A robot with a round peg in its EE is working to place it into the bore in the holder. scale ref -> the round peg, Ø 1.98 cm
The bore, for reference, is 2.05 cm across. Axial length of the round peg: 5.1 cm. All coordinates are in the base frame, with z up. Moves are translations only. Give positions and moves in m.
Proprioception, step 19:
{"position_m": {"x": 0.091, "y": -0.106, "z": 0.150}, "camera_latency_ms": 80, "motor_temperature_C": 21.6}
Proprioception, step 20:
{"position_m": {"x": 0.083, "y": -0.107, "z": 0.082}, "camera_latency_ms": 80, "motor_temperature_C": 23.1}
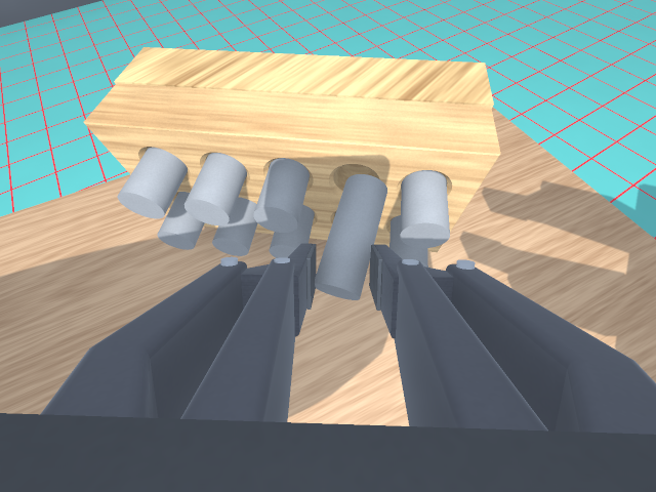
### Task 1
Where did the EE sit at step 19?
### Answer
{"x": 0.091, "y": -0.106, "z": 0.150}

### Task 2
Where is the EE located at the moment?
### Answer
{"x": 0.083, "y": -0.107, "z": 0.082}

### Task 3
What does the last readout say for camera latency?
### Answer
80 ms

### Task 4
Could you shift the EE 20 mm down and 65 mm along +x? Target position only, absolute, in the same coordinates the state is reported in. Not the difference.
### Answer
{"x": 0.148, "y": -0.107, "z": 0.062}
